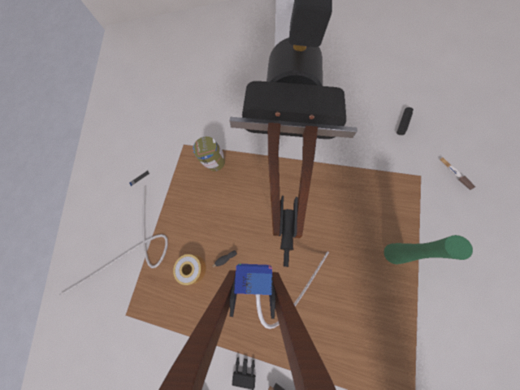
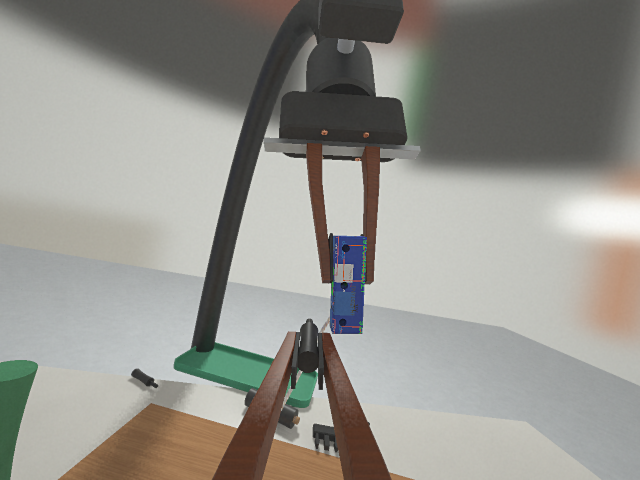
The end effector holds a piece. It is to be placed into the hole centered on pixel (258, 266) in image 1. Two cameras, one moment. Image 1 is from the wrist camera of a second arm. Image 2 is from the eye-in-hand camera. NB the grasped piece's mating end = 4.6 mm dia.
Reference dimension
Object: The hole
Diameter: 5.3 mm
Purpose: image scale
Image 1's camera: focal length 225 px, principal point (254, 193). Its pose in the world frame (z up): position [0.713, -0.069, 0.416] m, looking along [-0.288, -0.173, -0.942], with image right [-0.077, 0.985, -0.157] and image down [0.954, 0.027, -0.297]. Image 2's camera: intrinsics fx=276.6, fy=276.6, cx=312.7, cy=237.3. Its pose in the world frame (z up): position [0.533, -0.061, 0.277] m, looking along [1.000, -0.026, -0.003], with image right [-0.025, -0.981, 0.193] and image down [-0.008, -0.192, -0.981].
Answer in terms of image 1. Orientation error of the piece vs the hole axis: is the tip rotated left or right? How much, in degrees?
3° left

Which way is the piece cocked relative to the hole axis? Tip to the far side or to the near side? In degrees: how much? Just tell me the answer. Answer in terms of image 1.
4° to the near side

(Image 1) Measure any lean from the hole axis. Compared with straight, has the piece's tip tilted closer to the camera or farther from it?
Closer to the camera.
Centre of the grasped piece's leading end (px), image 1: (285, 266)
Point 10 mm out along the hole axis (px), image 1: (259, 253)
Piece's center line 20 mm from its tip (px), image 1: (287, 242)
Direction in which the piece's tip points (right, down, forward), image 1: [-0.10, 0.92, -0.39]
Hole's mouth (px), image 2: (342, 322)
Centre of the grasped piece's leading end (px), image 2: (309, 321)
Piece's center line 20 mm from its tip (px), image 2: (308, 335)
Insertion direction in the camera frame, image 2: [-0.06, -0.05, 1.00]
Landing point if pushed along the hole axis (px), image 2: (309, 321)
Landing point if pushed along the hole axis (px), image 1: (285, 267)

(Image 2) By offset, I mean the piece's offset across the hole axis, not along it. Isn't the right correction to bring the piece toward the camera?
No

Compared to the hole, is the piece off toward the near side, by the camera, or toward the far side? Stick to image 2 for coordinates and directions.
Toward the near side, 7.5 mm.
